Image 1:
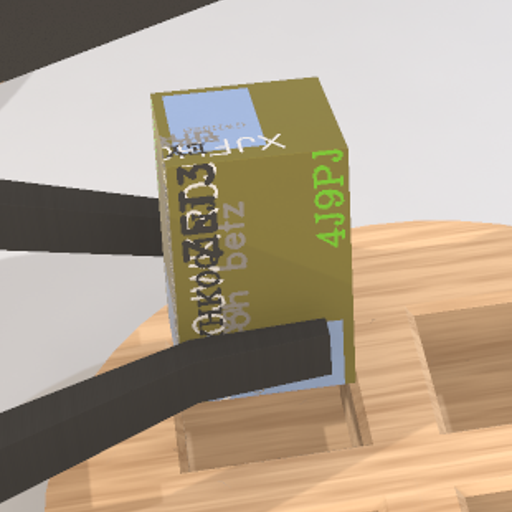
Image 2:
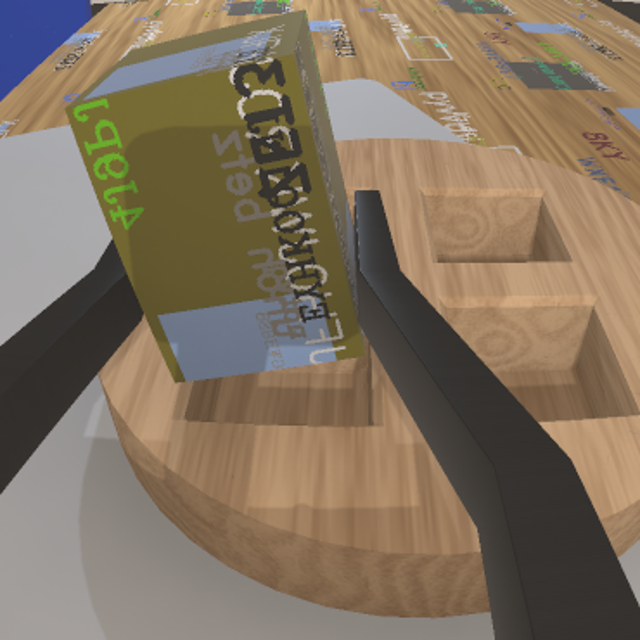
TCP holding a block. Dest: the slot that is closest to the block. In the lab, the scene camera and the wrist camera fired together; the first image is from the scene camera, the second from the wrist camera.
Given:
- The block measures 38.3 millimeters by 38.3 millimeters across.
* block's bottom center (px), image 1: (258, 348)
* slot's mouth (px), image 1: (265, 390)
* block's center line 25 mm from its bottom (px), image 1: (253, 253)
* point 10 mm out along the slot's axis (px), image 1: (262, 359)
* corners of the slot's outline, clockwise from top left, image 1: (173, 343), (335, 320), (363, 439), (188, 465)
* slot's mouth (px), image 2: (284, 353)
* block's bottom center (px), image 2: (274, 313)
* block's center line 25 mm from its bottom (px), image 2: (243, 212)
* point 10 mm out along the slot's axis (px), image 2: (281, 319)
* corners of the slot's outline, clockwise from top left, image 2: (213, 298), (370, 301), (373, 419), (182, 413)
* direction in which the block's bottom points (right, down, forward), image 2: [0.19, 0.87, 0.45]
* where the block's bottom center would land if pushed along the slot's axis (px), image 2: (277, 354)
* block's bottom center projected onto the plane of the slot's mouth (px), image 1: (262, 386)

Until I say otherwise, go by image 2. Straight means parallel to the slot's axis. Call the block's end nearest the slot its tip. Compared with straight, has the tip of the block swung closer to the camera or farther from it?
closer

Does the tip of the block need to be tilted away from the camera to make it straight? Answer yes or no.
yes

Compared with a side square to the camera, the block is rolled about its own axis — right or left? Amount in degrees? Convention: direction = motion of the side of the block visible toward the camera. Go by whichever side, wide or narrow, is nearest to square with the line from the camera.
14.6 degrees left

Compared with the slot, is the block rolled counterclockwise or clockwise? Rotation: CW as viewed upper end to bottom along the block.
counterclockwise

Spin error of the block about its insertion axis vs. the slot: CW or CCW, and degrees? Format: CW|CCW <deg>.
CCW 1.6

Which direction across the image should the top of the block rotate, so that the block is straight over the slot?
Right

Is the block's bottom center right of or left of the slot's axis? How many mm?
1.5 mm left

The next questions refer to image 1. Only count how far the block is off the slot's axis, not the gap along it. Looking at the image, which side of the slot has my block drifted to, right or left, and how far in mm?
Left, 0.6 mm

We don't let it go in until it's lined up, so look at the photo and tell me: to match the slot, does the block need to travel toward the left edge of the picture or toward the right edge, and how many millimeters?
Toward the right edge, 0.6 mm
